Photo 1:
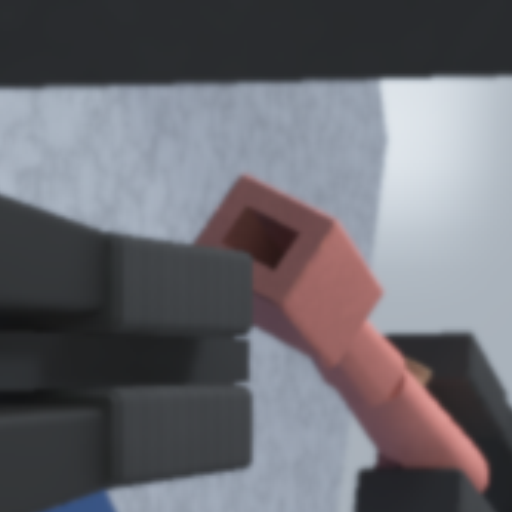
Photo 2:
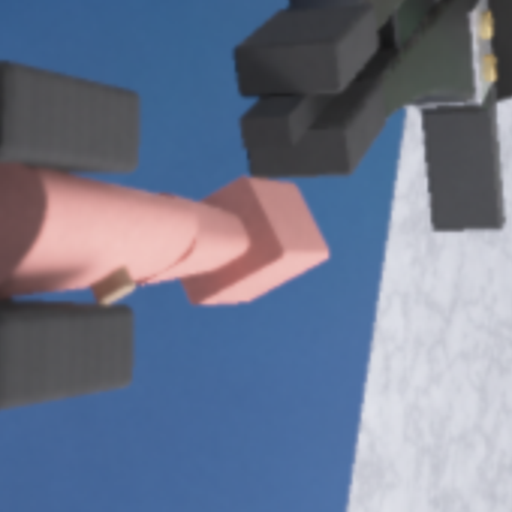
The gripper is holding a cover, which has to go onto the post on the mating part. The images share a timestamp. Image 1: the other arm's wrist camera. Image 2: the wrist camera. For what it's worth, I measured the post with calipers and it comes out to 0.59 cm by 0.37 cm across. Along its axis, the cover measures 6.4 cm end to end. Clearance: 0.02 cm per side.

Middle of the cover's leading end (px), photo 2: [269, 242]
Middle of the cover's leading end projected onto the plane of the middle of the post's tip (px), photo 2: [284, 222]
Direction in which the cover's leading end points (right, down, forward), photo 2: [0.44, 0.03, 0.90]
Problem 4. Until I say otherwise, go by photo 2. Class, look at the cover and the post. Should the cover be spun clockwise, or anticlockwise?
clockwise
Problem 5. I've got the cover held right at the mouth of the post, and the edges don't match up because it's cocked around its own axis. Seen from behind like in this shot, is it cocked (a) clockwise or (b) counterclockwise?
b
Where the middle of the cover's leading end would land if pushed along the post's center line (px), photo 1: [227, 231]
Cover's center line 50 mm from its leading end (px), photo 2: [56, 236]
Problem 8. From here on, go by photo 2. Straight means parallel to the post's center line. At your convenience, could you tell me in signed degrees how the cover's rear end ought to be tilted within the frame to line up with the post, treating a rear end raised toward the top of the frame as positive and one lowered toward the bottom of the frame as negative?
-20.7°
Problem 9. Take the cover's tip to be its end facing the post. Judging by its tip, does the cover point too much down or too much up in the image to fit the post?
down
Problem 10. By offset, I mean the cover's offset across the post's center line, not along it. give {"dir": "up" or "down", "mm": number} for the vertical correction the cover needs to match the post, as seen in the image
{"dir": "up", "mm": 10.7}
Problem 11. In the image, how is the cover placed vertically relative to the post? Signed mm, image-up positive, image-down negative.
-10.7 mm
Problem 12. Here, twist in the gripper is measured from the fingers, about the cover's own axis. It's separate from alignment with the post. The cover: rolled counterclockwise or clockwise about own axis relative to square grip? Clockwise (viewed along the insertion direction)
Counterclockwise
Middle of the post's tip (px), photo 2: [265, 133]
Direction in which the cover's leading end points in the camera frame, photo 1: [-0.34, -0.37, -0.86]
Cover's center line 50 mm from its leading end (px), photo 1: [405, 423]
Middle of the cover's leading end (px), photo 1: [260, 237]
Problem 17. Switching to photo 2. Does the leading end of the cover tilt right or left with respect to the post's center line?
Right
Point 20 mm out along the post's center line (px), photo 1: [311, 360]
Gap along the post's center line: 6.5 mm
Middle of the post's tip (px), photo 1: [218, 360]
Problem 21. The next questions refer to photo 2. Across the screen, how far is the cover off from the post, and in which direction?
2.6 mm to the right
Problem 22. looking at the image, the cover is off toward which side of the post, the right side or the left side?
the right side
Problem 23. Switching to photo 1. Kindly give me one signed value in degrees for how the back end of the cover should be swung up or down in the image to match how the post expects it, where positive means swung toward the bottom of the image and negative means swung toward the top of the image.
-21.9°
